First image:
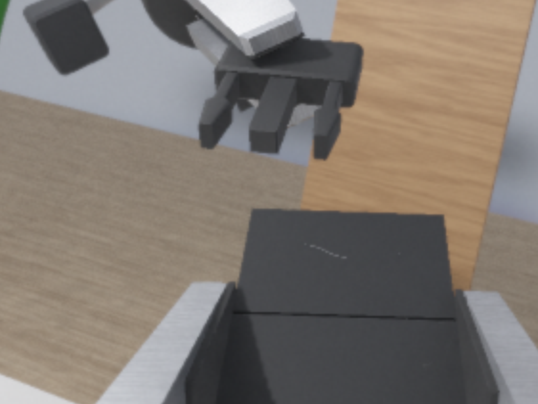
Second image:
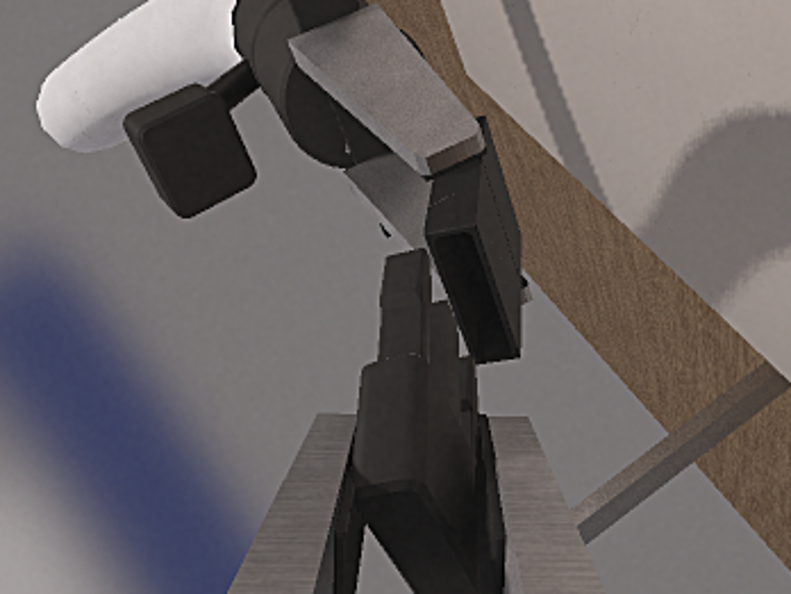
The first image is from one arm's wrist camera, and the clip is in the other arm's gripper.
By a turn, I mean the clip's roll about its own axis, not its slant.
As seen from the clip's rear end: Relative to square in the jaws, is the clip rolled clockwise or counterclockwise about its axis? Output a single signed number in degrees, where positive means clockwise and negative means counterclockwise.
-19
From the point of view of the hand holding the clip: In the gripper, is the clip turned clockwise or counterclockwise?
counterclockwise
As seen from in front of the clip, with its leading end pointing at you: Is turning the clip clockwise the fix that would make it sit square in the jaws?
no
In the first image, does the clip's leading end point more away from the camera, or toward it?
toward
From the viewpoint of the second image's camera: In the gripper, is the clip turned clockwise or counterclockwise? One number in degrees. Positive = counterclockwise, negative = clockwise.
+19
